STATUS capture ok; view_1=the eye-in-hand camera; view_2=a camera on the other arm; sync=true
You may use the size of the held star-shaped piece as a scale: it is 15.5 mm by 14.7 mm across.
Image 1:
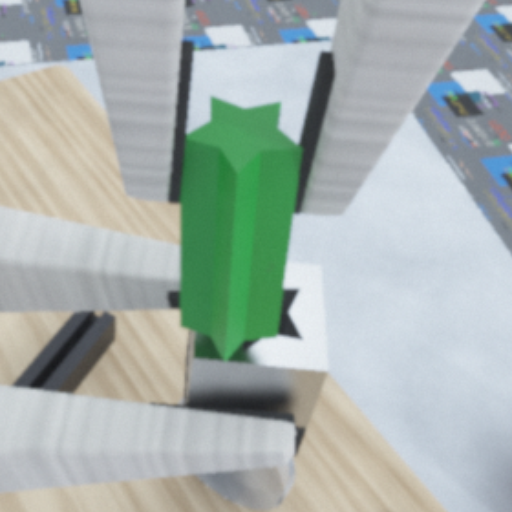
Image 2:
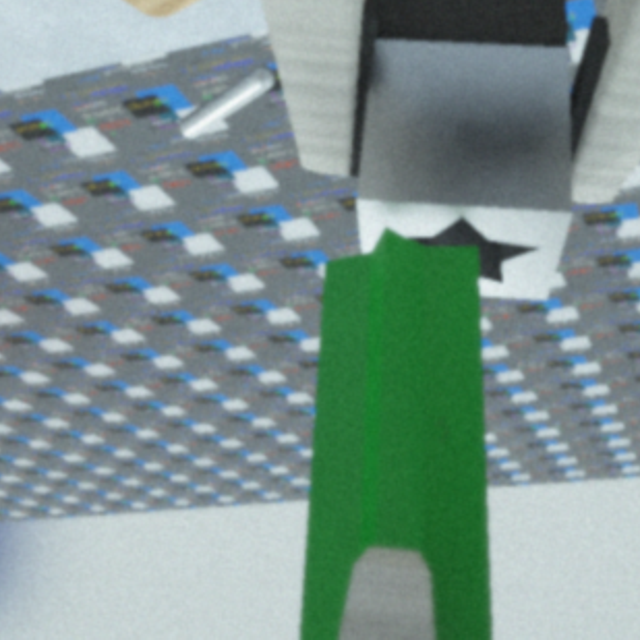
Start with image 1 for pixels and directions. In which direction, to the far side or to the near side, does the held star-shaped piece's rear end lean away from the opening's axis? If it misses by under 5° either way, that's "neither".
neither
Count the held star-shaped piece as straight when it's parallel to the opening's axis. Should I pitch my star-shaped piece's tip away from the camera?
Yes.
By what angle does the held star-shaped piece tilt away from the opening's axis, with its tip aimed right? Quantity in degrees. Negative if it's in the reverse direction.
+4
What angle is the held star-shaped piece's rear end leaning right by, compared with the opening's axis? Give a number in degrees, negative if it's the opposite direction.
-4
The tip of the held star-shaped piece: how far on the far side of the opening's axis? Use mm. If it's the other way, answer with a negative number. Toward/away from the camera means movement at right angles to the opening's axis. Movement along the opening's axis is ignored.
-6.2
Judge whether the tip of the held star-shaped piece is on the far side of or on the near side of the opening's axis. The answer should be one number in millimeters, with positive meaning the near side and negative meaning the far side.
+6.2
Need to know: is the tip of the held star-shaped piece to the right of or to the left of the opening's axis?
left
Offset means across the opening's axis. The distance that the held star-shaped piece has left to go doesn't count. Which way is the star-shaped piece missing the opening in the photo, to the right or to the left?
It's missing it to the left.
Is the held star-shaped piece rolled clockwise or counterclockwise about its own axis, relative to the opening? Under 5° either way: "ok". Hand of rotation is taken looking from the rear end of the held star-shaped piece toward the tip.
counterclockwise
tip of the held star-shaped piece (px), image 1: (229, 319)
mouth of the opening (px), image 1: (260, 309)
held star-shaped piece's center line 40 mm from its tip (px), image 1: (242, 134)
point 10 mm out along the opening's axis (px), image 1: (268, 275)
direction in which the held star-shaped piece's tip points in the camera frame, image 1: [0.03, 0.74, 0.68]
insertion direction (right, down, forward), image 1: [-0.03, 0.69, 0.72]
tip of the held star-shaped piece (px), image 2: (406, 265)
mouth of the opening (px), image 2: (459, 253)
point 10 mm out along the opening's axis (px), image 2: (455, 344)
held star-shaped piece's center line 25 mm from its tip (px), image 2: (402, 531)
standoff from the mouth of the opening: 4.3 mm
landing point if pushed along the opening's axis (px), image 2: (409, 227)
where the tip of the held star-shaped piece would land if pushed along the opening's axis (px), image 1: (226, 333)
